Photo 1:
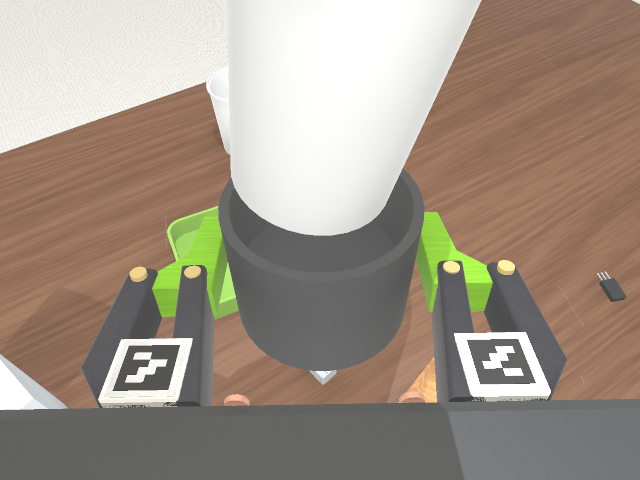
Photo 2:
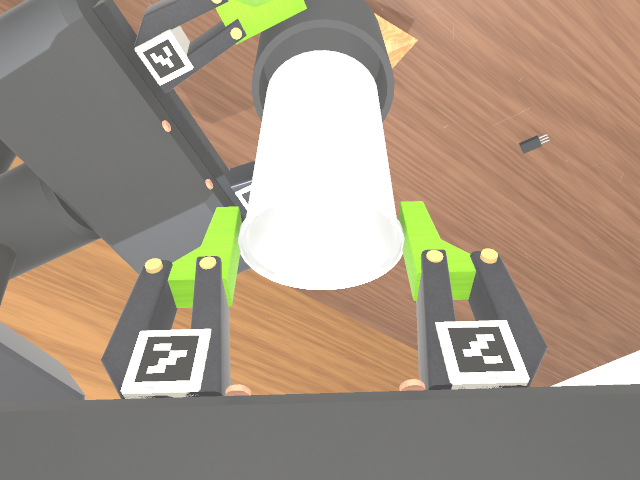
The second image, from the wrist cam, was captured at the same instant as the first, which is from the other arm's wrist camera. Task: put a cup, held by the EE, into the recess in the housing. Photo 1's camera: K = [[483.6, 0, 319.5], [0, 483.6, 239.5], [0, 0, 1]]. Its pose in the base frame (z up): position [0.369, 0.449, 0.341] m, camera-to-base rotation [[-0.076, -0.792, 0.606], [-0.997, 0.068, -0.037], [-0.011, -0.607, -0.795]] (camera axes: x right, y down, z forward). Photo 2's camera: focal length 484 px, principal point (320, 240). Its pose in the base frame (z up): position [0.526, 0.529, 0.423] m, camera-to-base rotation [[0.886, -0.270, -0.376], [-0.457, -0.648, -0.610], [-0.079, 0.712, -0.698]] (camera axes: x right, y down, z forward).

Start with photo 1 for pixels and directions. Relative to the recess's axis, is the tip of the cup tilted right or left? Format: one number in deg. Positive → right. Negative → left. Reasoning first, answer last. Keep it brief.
Tip at (312, 172)
30 mm back along its center line: (331, 81)
If it were straight, that would be at (309, 73)
The difference has a component of 21.6 px right
At about 4.22 px/mm, that's 21.6 / 4.22 = 5.1 mm
Its back end leans asin(5.1 / 30) = 10° that way, so its tip points left
Answer: -10
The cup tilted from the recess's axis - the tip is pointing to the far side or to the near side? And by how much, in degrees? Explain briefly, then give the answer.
If it were straight, the cup would be seen about 51° from end-on
It's seen about 46° from end-on
Its back end leans 51 - 46 = 5° to the near side, so its tip points to the far side
Answer: Far side, 5°
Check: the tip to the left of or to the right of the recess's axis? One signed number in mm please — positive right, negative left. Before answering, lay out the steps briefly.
Tip at (312, 172), recess at (321, 201)
Gap along the axis ≈ 10.8 mm
Pushed straight in, it lands at (312, 200)
Its miss has a component of 8.4 px left
Scale that way ≈ 3.34 px/mm
Offset = 8.4 / 3.34 = 2.5 mm
Answer: -2.5
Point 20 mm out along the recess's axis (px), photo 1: (320, 145)
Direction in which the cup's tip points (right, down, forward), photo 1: [-0.16, 0.60, 0.78]
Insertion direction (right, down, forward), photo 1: [0.01, 0.69, 0.73]
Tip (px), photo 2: (322, 99)
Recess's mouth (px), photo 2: (323, 93)
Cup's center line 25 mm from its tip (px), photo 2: (321, 142)
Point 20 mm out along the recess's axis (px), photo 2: (324, 116)
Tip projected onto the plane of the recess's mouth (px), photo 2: (321, 87)
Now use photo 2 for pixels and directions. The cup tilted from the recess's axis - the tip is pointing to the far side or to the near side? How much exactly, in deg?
Near side, 11°
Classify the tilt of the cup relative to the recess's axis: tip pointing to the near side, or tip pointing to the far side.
Near side
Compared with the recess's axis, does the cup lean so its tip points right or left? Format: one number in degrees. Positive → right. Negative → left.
2
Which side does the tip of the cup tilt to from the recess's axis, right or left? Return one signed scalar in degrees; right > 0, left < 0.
2
